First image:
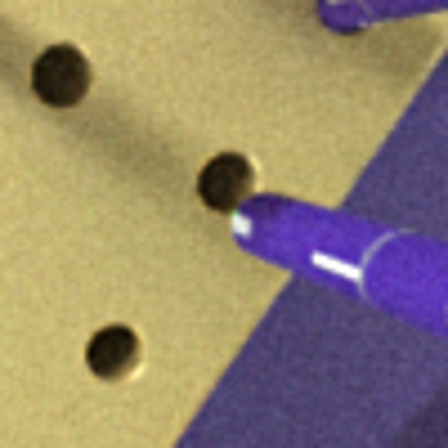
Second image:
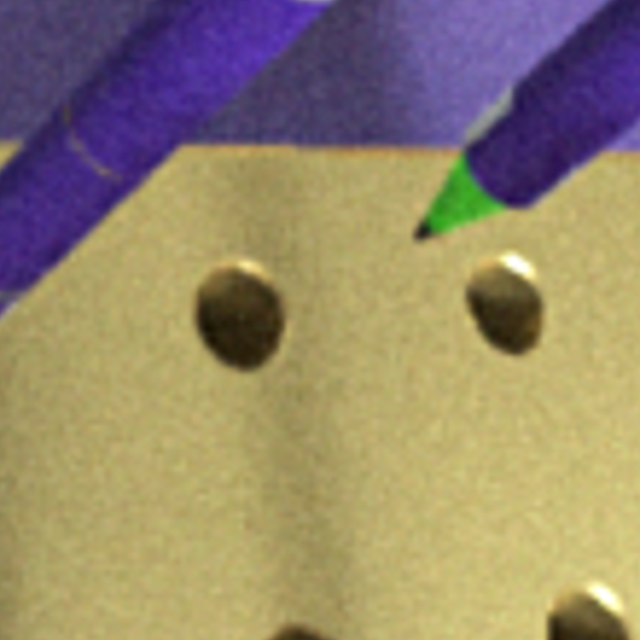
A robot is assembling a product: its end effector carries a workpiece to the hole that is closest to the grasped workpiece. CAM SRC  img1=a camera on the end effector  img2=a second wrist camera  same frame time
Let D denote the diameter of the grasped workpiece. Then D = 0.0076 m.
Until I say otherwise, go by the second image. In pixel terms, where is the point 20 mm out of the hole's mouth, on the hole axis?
[359, 220]
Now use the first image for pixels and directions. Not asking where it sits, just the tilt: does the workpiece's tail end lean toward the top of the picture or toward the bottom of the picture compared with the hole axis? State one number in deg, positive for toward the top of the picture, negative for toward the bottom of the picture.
-2
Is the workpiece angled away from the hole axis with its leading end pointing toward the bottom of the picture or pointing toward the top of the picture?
Up
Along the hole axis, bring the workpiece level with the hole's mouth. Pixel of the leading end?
[199, 204]
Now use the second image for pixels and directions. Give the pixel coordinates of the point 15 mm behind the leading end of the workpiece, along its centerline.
[521, 148]
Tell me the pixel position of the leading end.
[417, 237]
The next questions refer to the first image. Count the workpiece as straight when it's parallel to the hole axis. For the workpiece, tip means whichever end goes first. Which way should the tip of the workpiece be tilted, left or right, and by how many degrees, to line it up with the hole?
Right, 2 degrees
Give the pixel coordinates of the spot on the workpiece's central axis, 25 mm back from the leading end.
[295, 235]
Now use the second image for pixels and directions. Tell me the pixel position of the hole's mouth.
[241, 314]
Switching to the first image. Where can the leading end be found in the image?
[235, 213]
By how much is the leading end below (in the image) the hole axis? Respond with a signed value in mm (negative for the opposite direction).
3.0
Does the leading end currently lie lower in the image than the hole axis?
Yes
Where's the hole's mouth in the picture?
[228, 183]
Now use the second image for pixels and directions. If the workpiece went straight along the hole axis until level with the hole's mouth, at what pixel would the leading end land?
[291, 334]
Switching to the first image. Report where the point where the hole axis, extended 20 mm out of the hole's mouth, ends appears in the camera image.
[265, 189]
